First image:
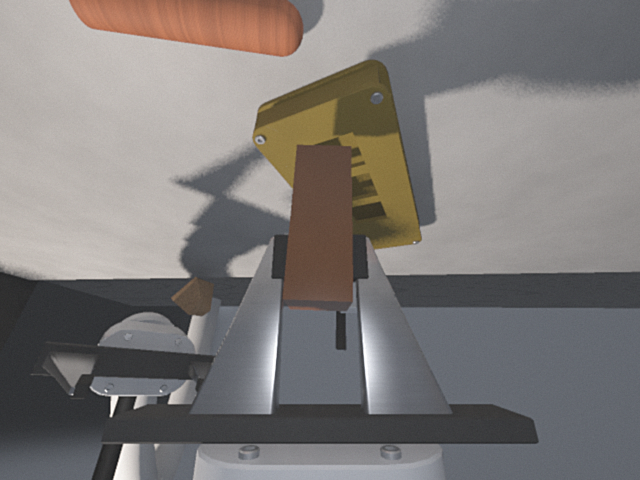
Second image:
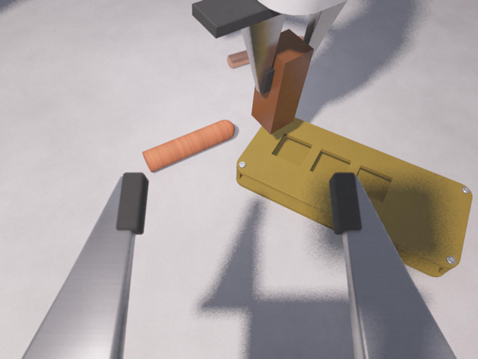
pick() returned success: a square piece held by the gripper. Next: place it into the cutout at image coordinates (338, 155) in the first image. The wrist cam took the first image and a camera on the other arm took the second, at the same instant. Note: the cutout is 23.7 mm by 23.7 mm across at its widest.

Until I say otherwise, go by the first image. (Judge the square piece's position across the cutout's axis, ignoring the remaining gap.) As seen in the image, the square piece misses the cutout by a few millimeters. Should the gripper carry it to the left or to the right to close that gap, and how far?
To the right, 6.8 mm
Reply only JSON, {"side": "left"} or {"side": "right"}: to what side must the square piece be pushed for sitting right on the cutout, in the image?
{"side": "right"}
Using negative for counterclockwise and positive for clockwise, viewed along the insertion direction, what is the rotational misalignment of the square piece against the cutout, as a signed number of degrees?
+24°
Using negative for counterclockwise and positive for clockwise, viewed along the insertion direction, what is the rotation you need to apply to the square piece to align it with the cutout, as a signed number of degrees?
-24°
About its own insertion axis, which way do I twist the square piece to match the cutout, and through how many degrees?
Counterclockwise, through 24 degrees.
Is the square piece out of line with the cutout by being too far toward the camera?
Yes
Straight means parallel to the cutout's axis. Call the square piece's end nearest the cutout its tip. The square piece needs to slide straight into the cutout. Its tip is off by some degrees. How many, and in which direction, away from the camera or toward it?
3 degrees, toward the camera.
